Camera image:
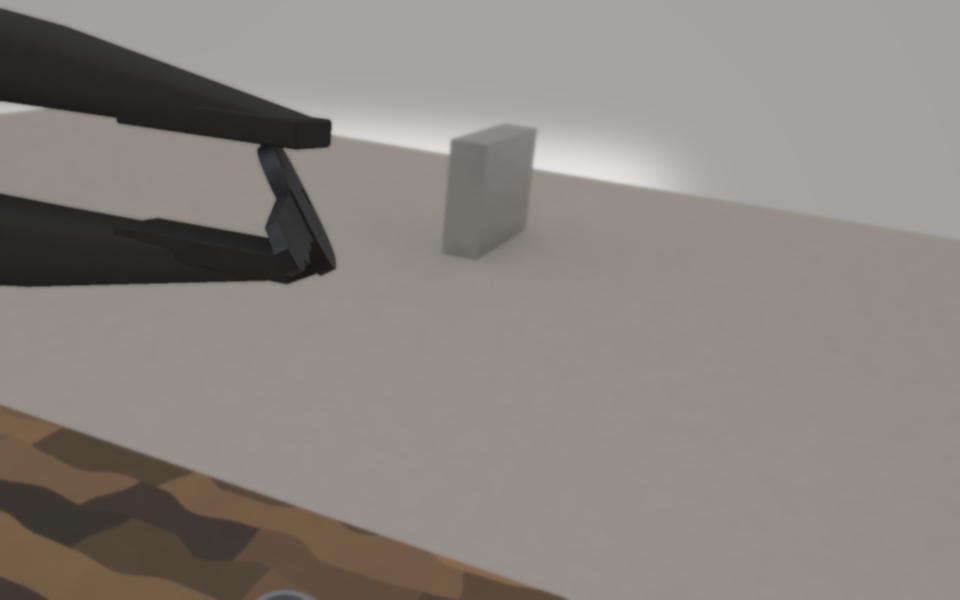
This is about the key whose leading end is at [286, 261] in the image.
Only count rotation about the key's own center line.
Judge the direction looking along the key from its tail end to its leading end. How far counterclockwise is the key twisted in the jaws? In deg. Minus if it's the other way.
-30.2
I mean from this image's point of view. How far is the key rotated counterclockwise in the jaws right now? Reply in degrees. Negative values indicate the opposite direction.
+30.2
